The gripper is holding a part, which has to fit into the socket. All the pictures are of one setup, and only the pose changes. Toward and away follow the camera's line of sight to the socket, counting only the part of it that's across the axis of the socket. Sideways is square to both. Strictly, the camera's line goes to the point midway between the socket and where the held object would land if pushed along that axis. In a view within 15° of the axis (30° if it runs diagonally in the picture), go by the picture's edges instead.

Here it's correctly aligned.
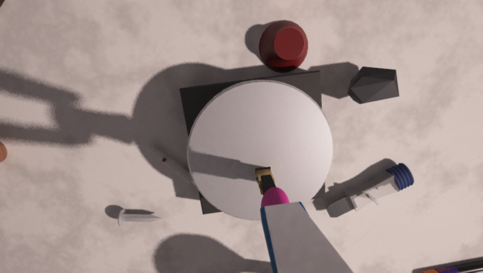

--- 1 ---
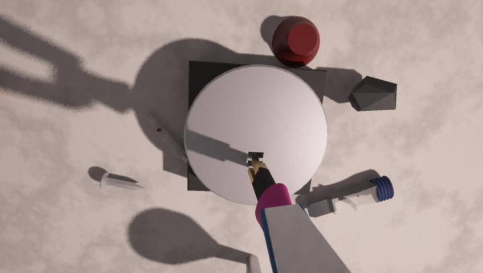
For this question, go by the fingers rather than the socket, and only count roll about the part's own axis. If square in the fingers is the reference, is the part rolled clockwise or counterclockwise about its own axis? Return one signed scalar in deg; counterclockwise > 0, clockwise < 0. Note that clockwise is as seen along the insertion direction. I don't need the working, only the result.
-28
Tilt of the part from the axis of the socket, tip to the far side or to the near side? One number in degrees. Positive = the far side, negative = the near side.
-6
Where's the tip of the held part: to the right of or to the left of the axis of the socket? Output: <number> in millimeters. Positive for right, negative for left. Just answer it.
-1.0
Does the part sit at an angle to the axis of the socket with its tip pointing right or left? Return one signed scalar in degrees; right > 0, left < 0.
-3
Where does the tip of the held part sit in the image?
(256, 166)
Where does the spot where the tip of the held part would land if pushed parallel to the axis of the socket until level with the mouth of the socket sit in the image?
(255, 163)

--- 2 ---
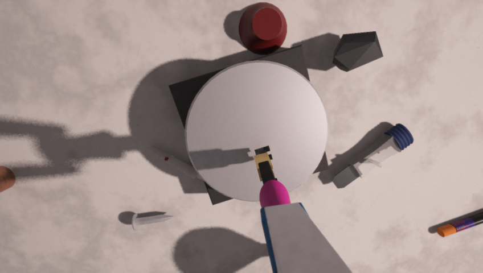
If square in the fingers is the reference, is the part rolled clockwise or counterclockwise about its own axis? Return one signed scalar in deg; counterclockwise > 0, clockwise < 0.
+7
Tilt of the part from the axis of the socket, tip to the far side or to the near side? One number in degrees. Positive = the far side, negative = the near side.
-8
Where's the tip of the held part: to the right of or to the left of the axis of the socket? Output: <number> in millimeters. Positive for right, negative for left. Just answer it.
-2.5
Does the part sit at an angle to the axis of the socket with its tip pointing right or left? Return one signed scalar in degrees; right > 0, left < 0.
+5
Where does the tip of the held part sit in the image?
(261, 159)
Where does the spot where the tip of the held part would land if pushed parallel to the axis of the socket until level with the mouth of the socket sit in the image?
(259, 155)

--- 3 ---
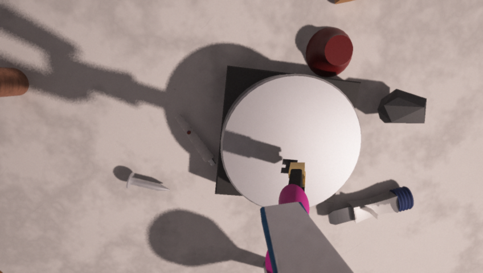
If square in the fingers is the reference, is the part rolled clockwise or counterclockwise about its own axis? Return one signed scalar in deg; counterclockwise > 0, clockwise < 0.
0
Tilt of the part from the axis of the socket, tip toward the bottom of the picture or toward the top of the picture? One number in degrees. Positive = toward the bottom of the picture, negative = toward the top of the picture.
-5
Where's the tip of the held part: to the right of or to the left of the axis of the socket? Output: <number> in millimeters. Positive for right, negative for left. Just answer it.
+2.9
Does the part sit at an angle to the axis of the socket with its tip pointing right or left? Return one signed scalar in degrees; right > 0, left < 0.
+19
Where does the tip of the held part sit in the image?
(298, 168)
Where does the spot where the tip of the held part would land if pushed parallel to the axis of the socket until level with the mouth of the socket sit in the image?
(293, 162)

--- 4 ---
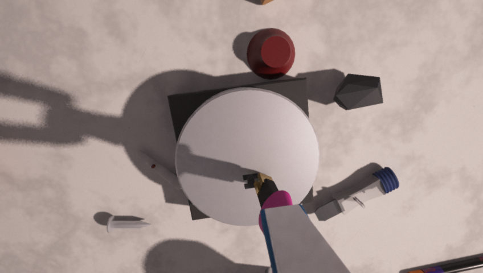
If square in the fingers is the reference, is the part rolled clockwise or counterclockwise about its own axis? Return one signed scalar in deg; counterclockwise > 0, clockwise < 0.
-30
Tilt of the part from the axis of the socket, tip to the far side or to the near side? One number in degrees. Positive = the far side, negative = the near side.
+3
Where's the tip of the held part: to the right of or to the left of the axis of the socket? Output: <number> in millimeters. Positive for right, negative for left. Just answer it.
+7.1
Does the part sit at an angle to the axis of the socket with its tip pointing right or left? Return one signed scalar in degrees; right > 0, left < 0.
0
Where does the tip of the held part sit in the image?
(262, 180)
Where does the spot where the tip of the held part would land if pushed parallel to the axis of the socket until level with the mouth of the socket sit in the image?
(261, 178)
